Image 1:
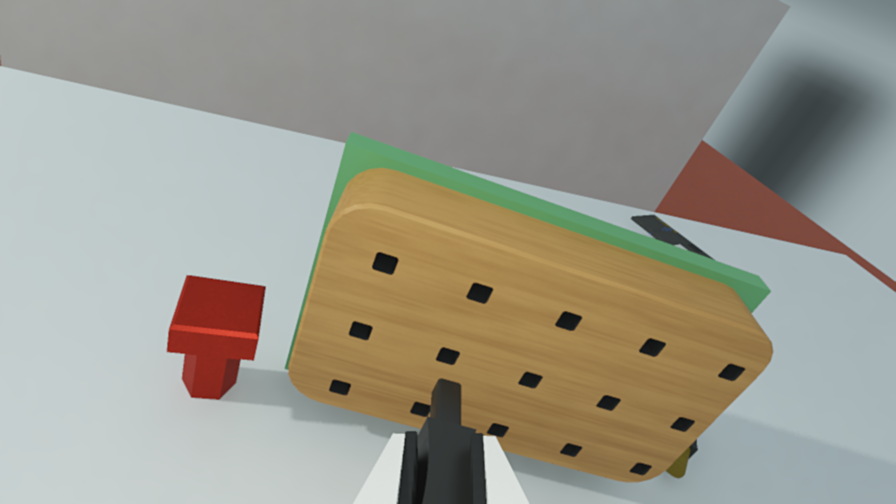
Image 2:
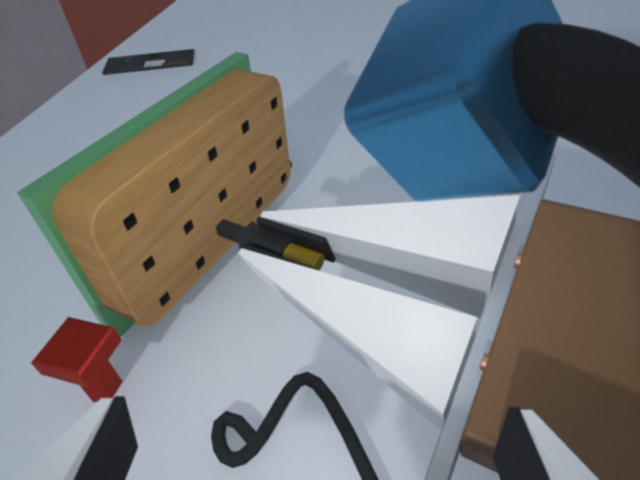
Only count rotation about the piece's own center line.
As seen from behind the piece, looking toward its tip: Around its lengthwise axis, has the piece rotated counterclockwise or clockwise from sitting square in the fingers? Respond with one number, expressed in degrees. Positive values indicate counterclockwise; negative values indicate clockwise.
-19
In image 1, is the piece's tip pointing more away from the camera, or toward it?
Away
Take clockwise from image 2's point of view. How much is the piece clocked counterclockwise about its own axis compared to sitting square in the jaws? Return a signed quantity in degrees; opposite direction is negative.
-19
